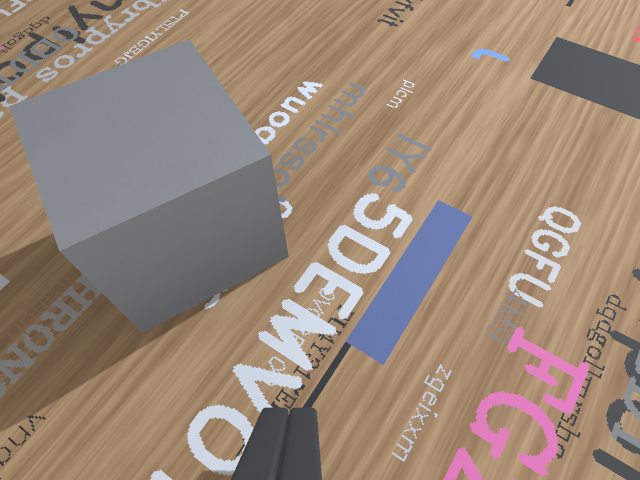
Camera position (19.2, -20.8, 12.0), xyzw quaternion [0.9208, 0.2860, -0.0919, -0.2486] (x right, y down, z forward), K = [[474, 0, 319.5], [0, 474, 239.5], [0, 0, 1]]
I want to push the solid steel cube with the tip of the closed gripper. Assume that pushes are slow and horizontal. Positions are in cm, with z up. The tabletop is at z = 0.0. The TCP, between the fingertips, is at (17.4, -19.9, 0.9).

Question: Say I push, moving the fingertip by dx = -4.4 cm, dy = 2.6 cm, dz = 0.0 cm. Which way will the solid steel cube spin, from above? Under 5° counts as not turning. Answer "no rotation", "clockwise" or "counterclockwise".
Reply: counterclockwise

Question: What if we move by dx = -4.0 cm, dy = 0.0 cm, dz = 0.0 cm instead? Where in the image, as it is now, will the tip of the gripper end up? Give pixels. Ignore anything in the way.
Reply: (160, 330)

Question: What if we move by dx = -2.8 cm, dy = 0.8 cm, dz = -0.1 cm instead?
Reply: (219, 330)

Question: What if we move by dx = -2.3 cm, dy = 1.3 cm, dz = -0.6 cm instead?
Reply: (249, 336)

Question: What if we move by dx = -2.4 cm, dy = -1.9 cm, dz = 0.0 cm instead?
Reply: (151, 437)
